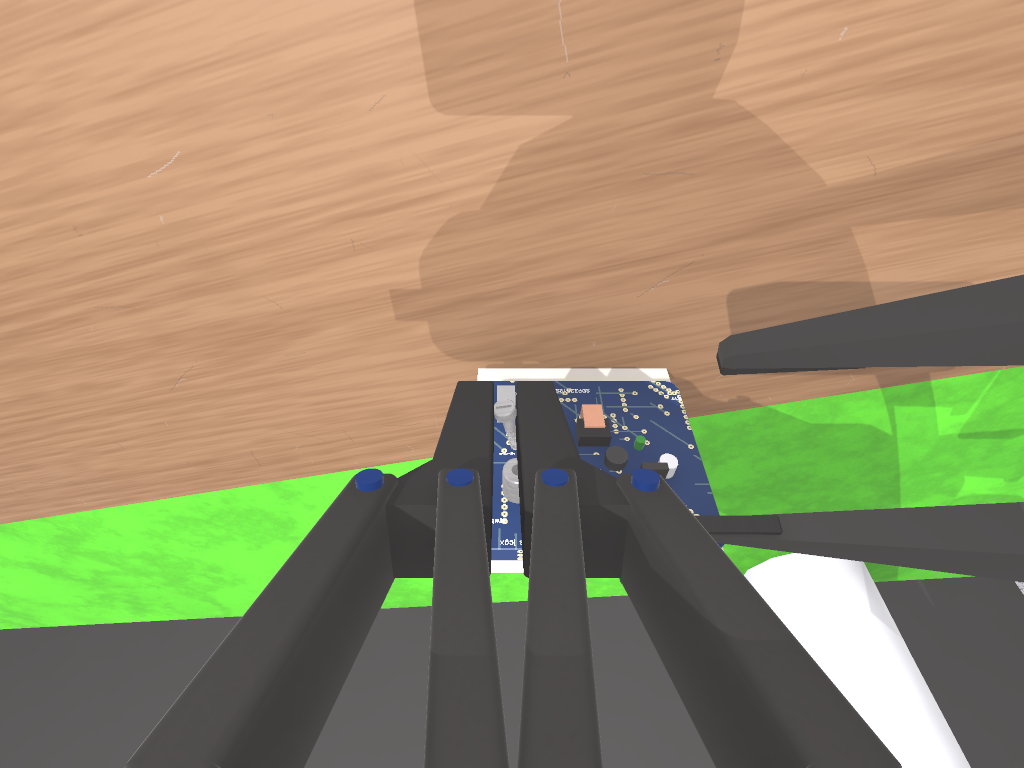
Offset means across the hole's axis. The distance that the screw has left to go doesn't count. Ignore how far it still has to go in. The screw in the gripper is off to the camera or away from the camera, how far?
Away from the camera, 2.5 mm.
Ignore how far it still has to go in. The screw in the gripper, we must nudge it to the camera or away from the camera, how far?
To the camera, 2.5 mm.
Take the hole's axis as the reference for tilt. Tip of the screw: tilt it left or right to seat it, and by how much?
Left by 12°
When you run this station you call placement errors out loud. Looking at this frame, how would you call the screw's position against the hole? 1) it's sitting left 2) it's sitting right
1
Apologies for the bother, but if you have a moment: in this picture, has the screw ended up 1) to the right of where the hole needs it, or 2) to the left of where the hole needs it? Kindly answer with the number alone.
2
